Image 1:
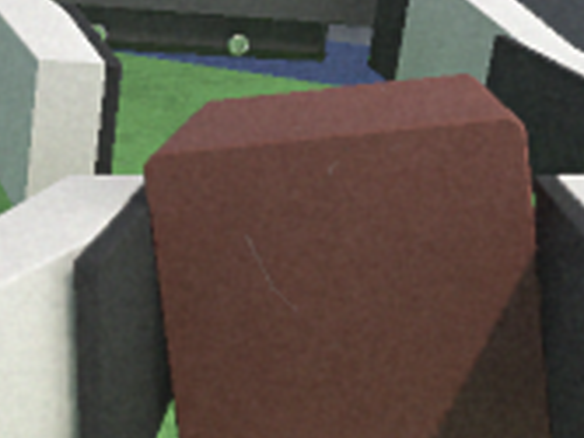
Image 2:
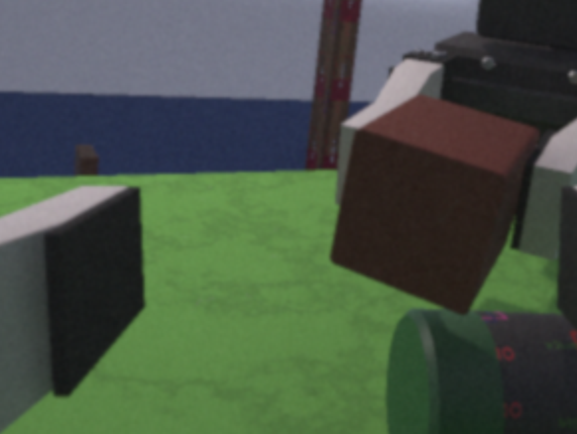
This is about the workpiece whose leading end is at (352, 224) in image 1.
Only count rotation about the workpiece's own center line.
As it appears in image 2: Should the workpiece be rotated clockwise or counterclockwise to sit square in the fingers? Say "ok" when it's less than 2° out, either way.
counterclockwise

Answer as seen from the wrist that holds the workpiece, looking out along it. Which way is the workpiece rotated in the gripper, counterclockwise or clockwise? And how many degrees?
counterclockwise, 6°

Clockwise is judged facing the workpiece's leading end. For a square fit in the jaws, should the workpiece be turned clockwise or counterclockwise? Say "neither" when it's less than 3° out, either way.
counterclockwise
